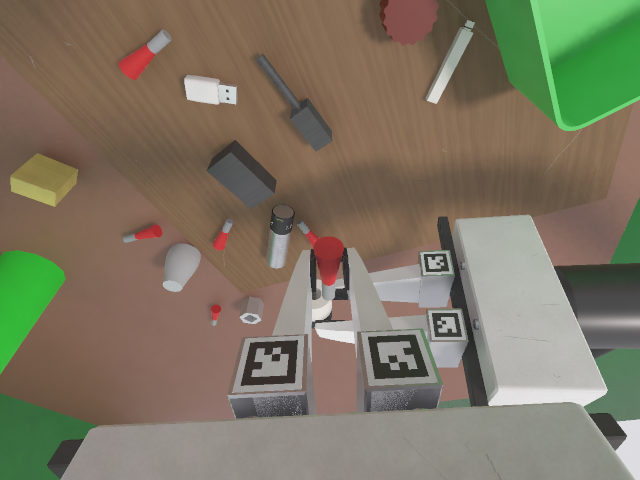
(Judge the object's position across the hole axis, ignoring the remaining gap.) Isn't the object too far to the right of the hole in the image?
Yes
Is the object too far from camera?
No
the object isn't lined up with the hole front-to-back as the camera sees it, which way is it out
forward, toward the camera
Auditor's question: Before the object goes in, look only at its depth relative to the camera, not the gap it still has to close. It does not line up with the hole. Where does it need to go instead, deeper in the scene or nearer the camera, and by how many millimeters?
Deeper in the scene, 7 mm
